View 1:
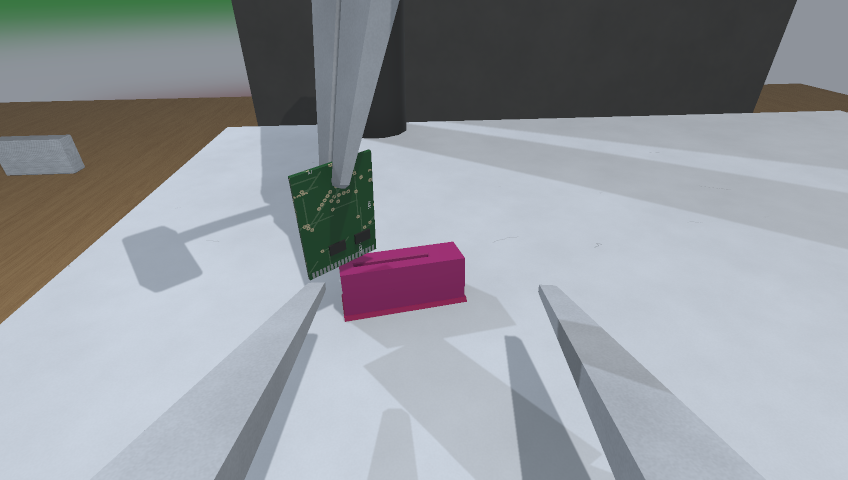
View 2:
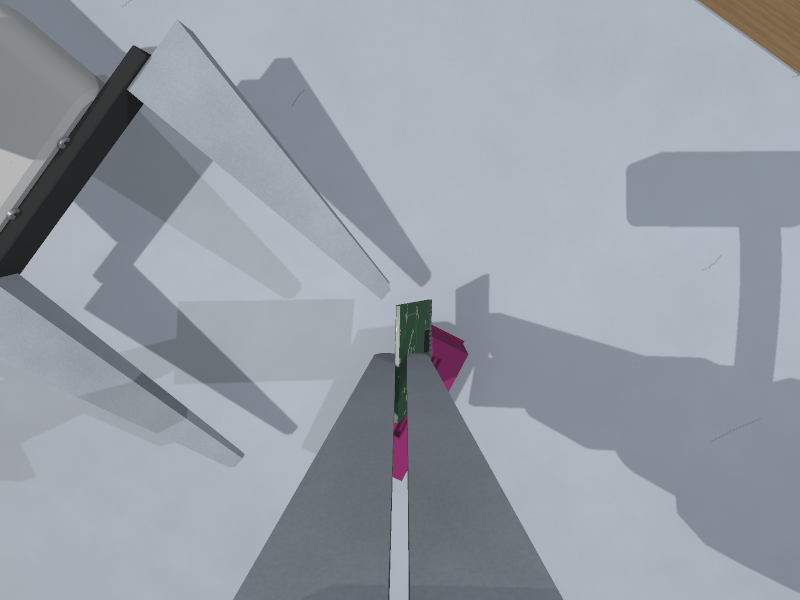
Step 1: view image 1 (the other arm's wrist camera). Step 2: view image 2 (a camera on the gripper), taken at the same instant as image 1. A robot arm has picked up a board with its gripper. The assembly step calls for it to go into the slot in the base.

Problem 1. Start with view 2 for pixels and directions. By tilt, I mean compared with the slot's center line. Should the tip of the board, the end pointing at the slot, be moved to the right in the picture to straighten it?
No
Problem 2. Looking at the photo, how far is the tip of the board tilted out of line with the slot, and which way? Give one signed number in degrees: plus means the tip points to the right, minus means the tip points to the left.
12°
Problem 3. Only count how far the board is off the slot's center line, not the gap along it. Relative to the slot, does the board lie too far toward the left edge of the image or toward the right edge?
It lies too far toward the right edge.
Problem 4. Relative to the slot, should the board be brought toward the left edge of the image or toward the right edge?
It should be brought toward the left edge.
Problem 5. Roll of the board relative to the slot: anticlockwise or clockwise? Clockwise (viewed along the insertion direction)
anticlockwise
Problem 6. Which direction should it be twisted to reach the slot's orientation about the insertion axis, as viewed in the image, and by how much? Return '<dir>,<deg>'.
clockwise,26
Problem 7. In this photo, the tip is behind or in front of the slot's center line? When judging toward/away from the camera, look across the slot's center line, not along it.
in front
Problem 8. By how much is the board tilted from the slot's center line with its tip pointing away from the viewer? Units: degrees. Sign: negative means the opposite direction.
8
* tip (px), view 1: [343, 263]
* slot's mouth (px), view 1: [391, 259]
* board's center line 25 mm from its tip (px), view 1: [339, 224]
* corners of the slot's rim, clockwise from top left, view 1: [353, 263], [427, 253], [429, 256], [354, 266]
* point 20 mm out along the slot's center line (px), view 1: [389, 225]
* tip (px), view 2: [429, 344]
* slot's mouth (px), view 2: [415, 398]
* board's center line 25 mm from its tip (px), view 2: [417, 351]
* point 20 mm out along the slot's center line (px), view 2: [417, 414]
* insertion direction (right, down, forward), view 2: [0.02, -0.15, 0.99]
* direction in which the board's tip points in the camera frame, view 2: [0.25, -0.04, 0.97]
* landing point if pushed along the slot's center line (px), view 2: [428, 341]
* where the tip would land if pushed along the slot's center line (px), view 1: [345, 272]
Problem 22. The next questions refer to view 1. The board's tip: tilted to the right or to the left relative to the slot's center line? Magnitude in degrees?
1 degree left
